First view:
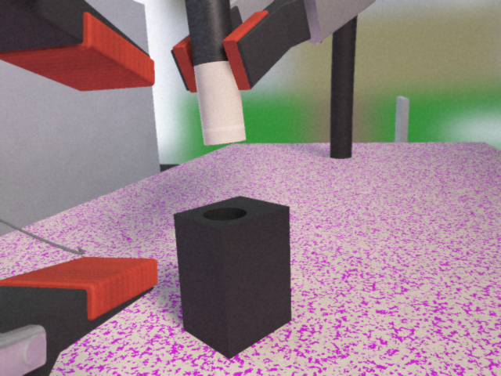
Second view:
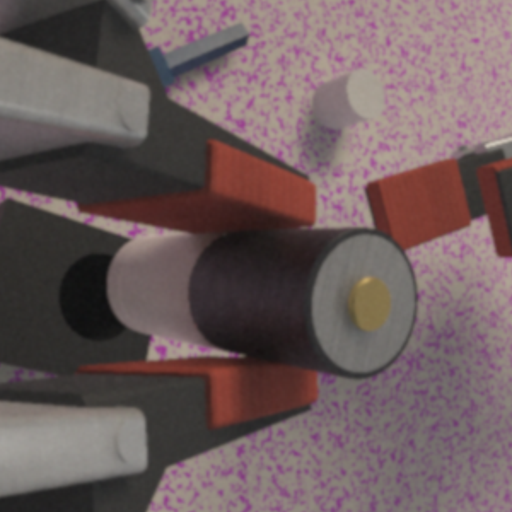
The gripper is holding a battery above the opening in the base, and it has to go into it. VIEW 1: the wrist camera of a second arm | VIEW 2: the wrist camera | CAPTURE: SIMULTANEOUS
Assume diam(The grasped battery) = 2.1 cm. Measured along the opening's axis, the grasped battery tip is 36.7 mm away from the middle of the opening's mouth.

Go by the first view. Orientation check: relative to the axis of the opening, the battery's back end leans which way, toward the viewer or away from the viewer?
Away
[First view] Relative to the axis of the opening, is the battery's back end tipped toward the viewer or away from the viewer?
Away
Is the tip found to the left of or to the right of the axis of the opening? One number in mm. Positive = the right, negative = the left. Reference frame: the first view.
2.1
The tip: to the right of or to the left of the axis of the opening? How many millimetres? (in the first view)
Right, 2.1 mm
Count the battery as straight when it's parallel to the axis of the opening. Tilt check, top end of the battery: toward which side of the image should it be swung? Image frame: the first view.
Right
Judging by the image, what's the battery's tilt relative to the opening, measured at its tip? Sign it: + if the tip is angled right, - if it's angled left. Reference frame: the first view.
4.1°
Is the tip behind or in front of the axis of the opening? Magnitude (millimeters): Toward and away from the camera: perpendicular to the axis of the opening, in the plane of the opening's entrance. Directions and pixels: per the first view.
Behind, 0.7 mm
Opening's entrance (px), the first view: [224, 213]
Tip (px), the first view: [225, 142]
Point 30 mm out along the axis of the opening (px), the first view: [221, 156]
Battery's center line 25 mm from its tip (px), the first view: [218, 91]
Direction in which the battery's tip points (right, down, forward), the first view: [0.12, 0.98, 0.18]
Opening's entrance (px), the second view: [99, 297]
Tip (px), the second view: [150, 284]
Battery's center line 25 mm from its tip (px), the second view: [206, 289]
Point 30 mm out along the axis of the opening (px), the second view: [145, 291]
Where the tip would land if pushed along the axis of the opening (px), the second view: [93, 291]
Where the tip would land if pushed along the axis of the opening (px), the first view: [229, 213]
